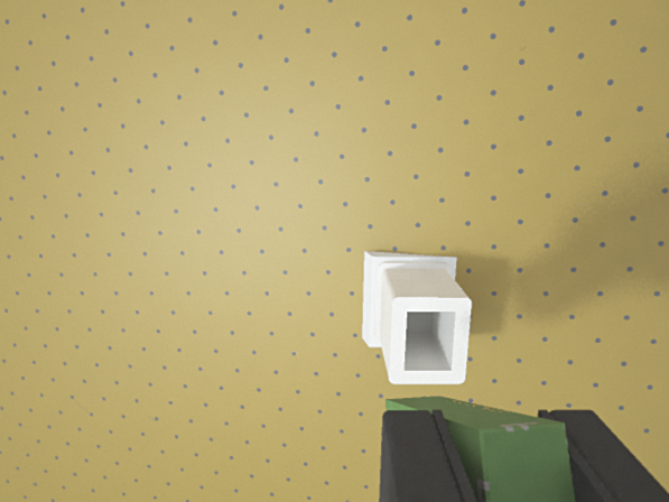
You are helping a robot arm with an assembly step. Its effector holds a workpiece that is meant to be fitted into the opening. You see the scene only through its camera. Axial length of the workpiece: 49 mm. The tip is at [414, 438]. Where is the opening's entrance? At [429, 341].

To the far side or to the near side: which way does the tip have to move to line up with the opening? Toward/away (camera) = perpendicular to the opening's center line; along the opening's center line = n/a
near side
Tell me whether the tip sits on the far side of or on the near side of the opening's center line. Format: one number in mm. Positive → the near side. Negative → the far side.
-2.0
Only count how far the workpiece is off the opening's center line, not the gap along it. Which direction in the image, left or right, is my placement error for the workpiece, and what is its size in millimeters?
Left, 12.8 mm
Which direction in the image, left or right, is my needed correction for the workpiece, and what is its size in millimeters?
Right, 12.8 mm
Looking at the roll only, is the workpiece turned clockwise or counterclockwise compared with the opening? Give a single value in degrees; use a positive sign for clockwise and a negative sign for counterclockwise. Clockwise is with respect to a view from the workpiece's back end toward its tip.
0
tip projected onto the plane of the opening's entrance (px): [393, 359]
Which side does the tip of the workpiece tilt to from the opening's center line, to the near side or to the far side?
far side
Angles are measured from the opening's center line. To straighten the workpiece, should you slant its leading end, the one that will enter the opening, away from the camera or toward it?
toward
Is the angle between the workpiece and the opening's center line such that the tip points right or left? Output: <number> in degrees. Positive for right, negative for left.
-19
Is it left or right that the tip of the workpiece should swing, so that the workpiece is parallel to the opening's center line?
right
